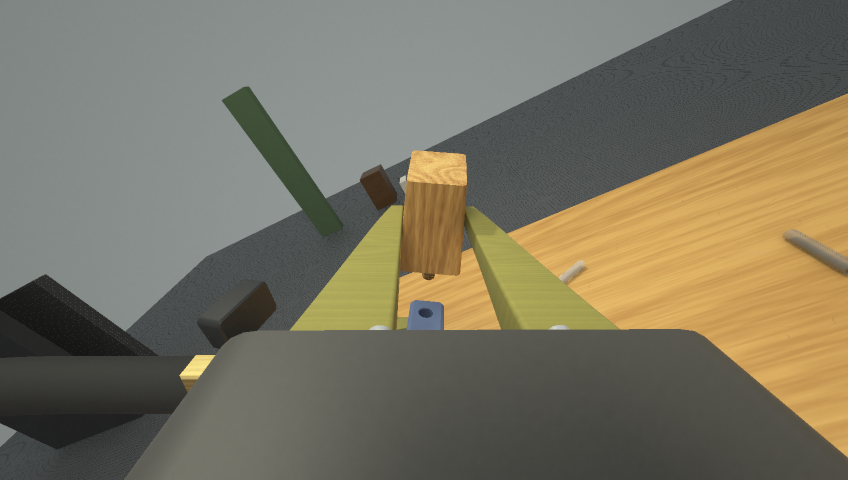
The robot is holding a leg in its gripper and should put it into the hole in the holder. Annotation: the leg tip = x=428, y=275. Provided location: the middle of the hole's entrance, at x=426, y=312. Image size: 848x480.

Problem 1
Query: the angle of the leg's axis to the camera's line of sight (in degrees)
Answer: 37
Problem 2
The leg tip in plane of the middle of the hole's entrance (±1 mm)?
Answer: no
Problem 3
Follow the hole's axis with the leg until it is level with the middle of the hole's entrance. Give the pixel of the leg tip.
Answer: x=425, y=312
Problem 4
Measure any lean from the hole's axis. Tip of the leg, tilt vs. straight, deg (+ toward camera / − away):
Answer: -19°
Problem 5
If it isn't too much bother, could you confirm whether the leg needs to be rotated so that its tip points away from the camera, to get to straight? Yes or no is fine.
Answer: No
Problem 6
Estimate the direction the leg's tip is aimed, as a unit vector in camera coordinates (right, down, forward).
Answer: [-0.04, 0.69, 0.72]
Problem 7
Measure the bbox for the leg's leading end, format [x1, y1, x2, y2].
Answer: [422, 270, 434, 280]
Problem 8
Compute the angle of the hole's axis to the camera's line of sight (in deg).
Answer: 50
